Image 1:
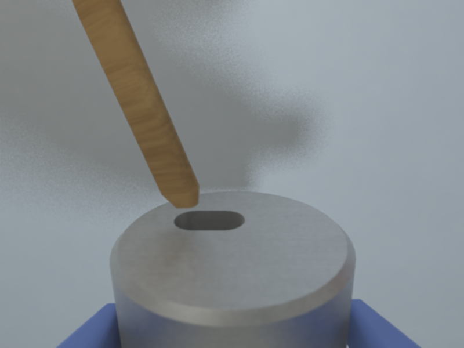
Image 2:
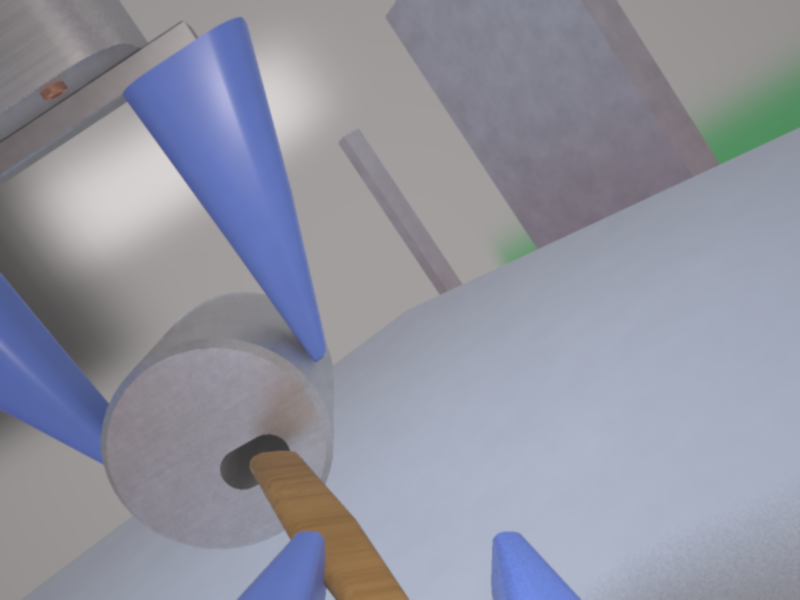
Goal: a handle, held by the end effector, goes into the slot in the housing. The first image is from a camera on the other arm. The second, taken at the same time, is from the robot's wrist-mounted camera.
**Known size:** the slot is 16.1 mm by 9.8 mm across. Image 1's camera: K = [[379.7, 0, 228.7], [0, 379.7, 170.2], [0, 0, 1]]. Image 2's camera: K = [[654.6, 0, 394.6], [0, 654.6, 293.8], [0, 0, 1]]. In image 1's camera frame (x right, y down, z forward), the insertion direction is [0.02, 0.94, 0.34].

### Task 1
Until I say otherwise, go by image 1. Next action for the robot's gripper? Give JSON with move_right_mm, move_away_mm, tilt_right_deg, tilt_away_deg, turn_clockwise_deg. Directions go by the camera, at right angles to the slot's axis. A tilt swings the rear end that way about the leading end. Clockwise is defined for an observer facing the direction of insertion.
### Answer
{"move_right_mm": 4.8, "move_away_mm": -0.2, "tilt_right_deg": 19, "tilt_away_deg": -2, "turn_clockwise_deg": -31}
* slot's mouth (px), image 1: [209, 220]
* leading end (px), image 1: [186, 205]
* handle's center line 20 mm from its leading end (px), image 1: [149, 122]
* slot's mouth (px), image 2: [255, 462]
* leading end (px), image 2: [271, 457]
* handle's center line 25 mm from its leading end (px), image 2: [298, 494]
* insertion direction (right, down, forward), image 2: [-0.09, -0.21, 0.97]
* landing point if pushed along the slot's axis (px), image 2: [273, 449]
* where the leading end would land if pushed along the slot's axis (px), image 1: [187, 221]
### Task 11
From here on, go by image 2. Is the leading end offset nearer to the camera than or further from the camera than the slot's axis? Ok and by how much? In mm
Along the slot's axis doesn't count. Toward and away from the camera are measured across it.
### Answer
nearer, 4 mm
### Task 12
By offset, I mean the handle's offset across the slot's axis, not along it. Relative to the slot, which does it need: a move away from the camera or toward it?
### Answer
away
